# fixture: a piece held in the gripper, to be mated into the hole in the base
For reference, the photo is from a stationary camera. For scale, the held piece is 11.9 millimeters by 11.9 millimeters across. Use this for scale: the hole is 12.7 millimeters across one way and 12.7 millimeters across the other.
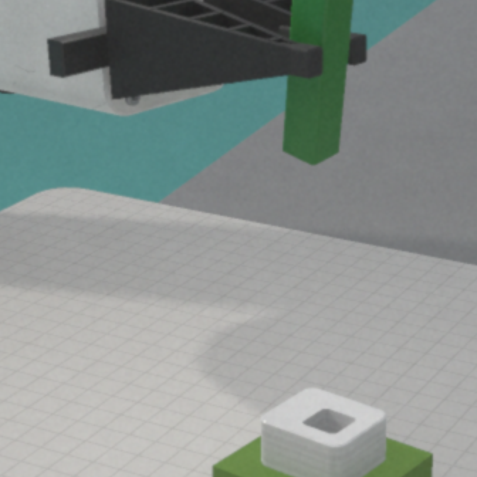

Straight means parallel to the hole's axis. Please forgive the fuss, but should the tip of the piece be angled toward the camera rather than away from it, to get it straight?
Yes

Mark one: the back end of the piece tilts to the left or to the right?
right

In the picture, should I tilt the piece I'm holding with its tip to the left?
No

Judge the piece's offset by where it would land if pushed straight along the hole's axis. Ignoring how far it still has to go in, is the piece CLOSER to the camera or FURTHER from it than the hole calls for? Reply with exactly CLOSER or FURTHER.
CLOSER

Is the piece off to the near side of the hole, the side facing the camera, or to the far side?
near

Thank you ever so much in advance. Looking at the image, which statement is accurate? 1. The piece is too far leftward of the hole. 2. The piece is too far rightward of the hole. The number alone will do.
1
